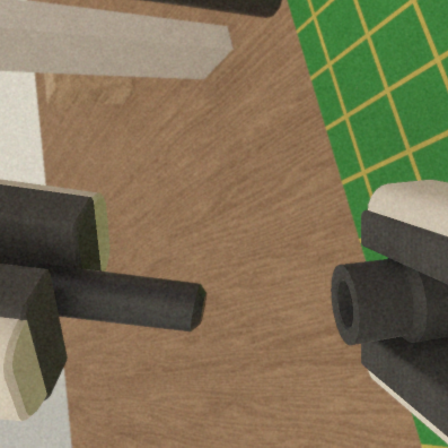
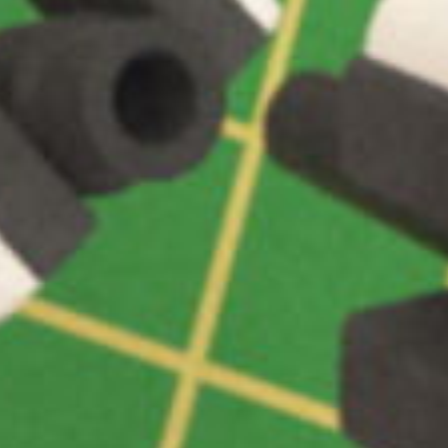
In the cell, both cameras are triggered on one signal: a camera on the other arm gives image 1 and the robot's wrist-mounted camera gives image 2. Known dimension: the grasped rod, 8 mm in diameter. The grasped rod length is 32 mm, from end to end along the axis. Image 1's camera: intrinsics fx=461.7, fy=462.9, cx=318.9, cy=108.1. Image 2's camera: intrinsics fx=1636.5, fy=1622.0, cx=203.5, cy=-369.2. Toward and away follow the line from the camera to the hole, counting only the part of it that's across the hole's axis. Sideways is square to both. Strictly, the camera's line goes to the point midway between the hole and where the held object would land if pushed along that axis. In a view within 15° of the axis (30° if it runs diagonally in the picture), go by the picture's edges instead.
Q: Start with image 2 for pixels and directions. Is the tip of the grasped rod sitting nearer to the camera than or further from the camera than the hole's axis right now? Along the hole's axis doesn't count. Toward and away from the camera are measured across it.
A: nearer

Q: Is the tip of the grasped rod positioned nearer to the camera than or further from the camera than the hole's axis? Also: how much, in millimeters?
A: 1.7 mm nearer

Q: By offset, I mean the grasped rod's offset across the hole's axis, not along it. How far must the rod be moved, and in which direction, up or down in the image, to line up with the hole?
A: 2.2 mm up

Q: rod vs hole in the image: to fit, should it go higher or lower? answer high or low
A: high

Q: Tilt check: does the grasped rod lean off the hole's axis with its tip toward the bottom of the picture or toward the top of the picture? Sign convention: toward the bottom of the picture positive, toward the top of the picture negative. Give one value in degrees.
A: -16

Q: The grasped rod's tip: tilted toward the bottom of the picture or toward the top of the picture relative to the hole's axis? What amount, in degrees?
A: 16° up
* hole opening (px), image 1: (343, 303)
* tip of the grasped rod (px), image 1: (203, 308)
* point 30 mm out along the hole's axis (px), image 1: (185, 327)
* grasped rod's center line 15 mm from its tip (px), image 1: (118, 297)
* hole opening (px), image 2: (156, 98)
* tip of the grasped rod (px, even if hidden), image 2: (296, 116)
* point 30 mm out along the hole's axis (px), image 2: (334, 84)
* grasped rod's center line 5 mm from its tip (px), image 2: (333, 134)
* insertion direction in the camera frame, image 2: [-0.47, 0.28, 0.84]
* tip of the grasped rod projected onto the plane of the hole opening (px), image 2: (141, 124)
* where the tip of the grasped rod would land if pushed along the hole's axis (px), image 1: (342, 289)

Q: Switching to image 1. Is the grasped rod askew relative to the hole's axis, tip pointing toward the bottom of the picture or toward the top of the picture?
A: down

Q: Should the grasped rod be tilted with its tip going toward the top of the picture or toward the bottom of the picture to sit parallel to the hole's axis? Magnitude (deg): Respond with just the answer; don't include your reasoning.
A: 14° up
